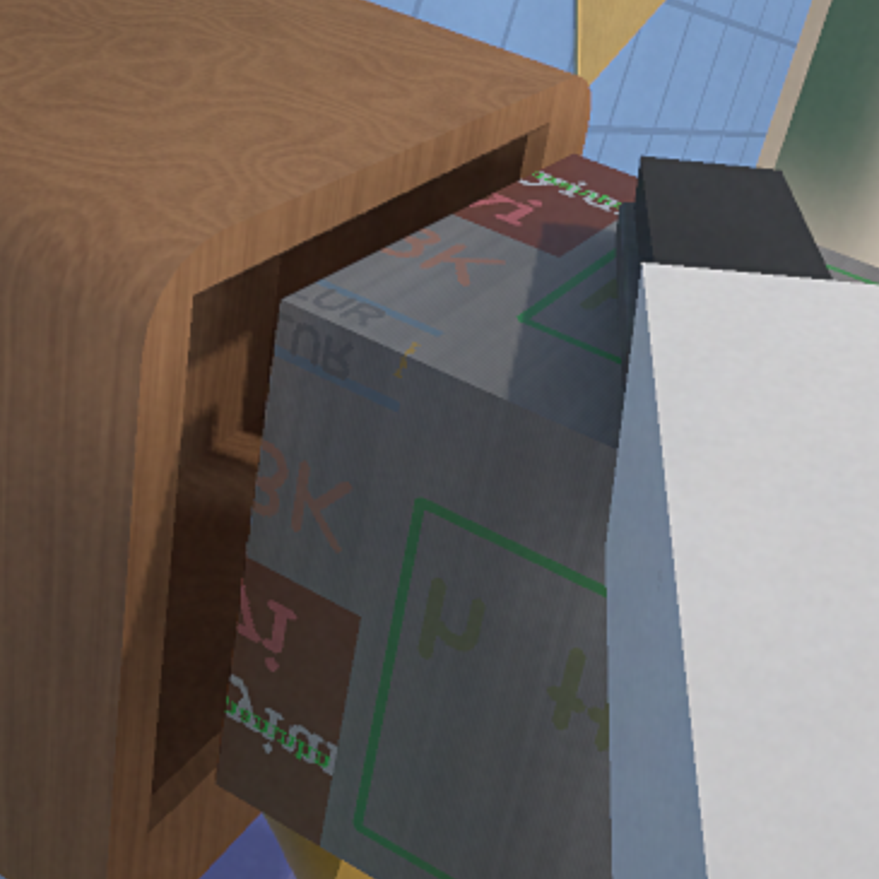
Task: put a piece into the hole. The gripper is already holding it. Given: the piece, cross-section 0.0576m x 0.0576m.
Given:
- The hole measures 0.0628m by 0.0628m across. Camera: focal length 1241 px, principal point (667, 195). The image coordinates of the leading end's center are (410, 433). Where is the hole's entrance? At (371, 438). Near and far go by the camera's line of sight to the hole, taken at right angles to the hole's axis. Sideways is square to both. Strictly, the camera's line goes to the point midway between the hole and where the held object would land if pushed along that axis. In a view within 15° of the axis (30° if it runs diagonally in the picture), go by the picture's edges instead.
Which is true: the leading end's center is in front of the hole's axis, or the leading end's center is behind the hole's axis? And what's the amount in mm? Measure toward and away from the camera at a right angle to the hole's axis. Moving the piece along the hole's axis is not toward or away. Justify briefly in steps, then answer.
Leading end at (410, 433), hole at (371, 438)
Gap along the axis ≈ 6.1 mm
Pushed straight in, it lands at (366, 413)
Its miss has a component of 16.0 px toward the viewer
Scale that way ≈ 3.53 px/mm
Offset = 16.0 / 3.53 = 4.5 mm
=> 4.5 mm in front
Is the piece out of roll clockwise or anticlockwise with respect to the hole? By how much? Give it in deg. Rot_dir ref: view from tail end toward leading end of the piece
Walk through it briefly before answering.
Across its leading end, its midline runs from (374, 626) to (452, 210)
Matched to the hole, that would run from (378, 622) to (447, 213)
So it's rolled about 2° clockwise
=> 2° clockwise
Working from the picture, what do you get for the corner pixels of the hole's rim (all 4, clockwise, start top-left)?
(207, 306), (541, 138), (467, 514), (162, 807)
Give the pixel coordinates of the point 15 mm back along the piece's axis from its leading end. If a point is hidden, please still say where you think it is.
(521, 485)
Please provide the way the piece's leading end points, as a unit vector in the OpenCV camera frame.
[-0.90, -0.34, 0.28]
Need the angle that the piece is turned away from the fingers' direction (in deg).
64
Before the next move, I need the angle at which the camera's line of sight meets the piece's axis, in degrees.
67
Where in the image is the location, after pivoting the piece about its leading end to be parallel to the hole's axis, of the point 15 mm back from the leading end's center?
(521, 485)
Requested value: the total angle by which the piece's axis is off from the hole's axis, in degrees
0
